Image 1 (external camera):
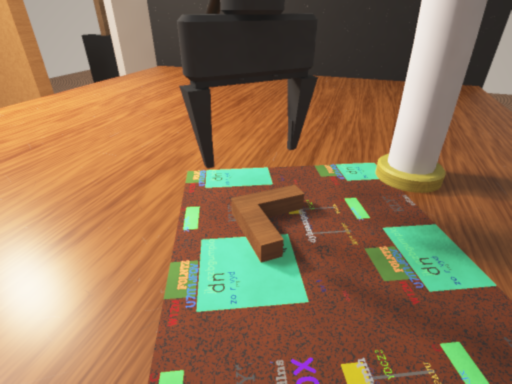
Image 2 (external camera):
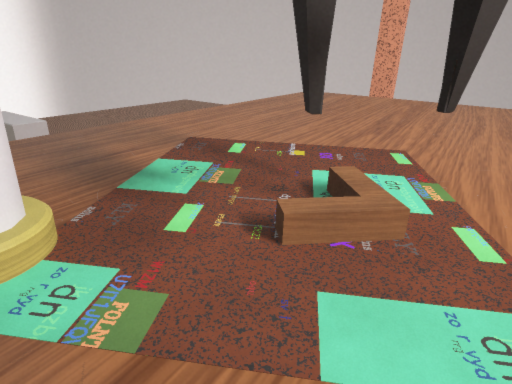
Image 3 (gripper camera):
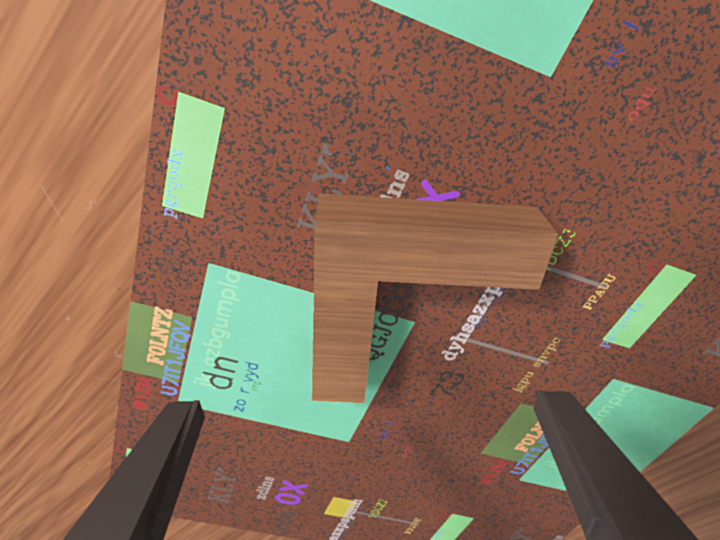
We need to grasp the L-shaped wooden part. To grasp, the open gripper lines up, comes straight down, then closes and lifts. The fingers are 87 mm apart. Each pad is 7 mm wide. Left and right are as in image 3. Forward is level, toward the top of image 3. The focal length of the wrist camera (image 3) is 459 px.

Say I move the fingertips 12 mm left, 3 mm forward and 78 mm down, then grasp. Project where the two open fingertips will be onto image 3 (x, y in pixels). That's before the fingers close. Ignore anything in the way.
(225, 246) and (442, 240)

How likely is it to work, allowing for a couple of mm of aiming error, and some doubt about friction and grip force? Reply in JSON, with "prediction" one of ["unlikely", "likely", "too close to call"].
{"prediction": "unlikely"}
